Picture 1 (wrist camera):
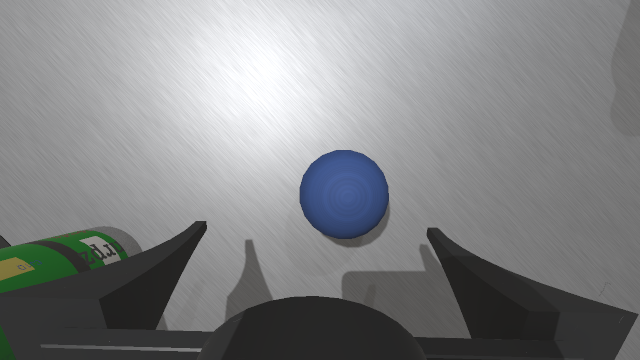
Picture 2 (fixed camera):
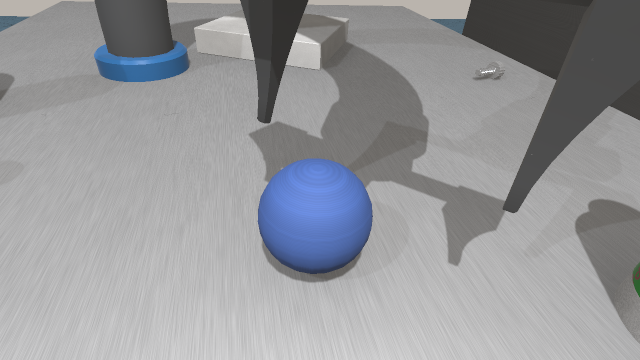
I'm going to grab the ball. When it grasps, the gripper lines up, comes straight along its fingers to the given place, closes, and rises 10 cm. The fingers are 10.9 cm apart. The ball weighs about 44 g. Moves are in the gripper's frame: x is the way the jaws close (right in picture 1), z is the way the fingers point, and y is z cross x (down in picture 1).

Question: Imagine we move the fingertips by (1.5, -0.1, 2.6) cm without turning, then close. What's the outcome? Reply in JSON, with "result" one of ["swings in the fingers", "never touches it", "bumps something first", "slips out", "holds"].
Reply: {"result": "holds"}

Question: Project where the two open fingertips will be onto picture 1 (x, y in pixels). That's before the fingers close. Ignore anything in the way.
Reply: (249, 202) and (438, 207)

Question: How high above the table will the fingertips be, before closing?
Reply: 3.0 cm

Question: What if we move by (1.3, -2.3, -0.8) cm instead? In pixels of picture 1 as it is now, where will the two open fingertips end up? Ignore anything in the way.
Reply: (224, 188) and (470, 196)
